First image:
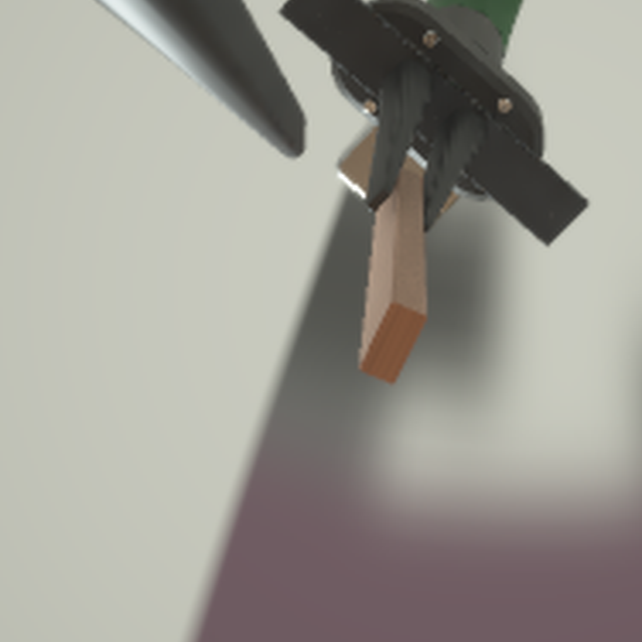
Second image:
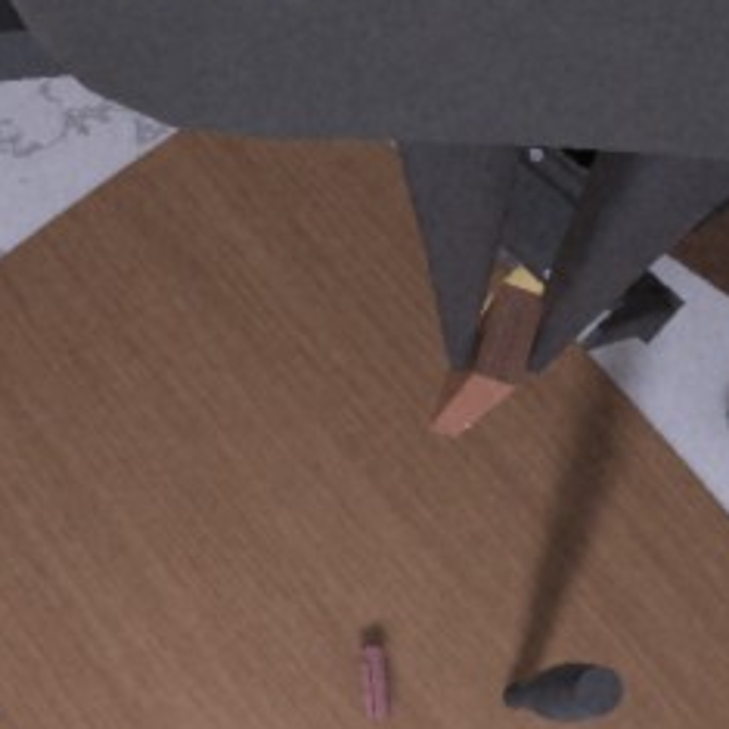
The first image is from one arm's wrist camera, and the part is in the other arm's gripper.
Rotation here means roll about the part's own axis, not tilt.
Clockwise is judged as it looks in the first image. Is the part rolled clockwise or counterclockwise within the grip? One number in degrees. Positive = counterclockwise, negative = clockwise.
16

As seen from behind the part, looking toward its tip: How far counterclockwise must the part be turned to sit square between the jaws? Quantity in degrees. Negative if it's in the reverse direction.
16

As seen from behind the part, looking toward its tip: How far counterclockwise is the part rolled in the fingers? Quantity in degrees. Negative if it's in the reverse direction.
-16

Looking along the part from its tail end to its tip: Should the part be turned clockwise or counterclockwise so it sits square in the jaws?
counterclockwise

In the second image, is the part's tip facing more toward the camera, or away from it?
away
